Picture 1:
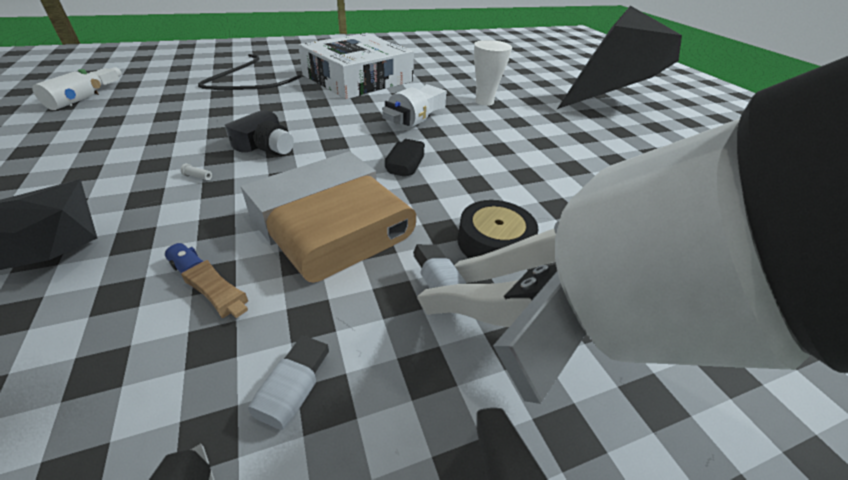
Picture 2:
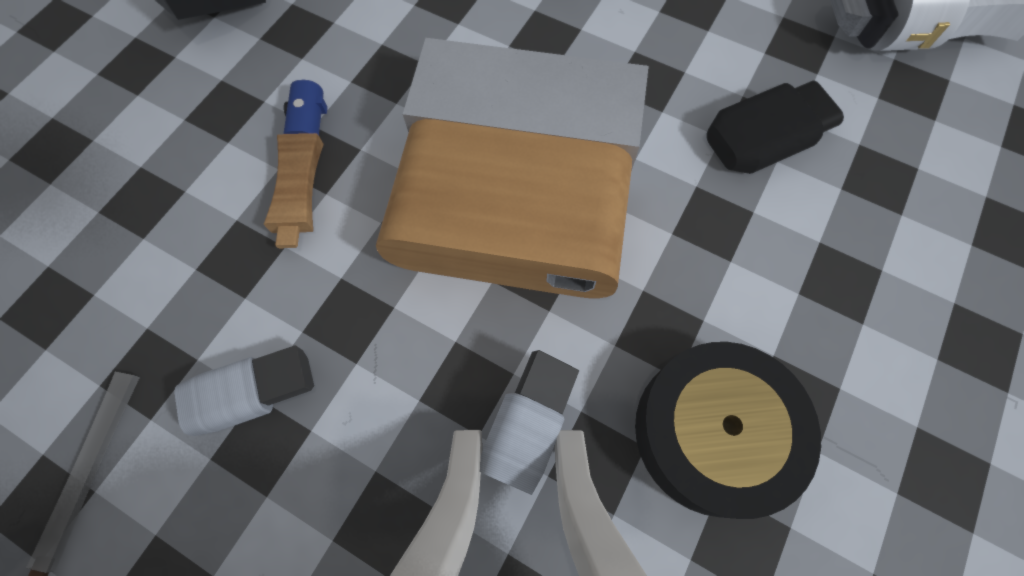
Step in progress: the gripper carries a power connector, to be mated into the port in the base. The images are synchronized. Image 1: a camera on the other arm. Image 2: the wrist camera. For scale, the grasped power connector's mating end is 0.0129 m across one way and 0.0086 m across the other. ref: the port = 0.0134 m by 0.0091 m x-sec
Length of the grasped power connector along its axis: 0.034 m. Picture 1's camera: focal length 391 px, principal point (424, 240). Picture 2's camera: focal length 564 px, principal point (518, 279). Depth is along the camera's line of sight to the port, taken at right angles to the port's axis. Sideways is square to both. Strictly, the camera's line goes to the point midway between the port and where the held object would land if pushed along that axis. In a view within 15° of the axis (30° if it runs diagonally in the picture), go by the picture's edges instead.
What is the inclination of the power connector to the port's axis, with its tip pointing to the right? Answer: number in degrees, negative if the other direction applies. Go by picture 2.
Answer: 13
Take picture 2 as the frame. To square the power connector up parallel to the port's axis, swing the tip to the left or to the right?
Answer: Left
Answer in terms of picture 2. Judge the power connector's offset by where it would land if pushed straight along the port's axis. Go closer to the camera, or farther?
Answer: Farther.
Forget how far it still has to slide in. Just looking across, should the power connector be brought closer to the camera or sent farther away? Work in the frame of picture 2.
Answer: farther away
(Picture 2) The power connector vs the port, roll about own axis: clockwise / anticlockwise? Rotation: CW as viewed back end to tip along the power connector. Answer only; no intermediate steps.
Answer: Clockwise
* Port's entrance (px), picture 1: (397, 229)
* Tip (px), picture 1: (423, 250)
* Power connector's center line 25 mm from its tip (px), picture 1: (446, 282)
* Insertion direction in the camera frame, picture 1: [-0.64, -0.53, 0.56]
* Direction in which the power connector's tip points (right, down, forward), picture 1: [-0.45, -0.62, 0.65]
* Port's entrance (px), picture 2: (570, 283)
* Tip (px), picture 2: (553, 360)
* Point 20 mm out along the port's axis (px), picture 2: (560, 348)
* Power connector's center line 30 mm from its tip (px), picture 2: (510, 465)
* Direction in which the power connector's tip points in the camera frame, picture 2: [0.39, -0.87, 0.31]
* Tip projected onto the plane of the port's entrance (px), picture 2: (566, 278)
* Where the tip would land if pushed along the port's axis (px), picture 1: (395, 226)
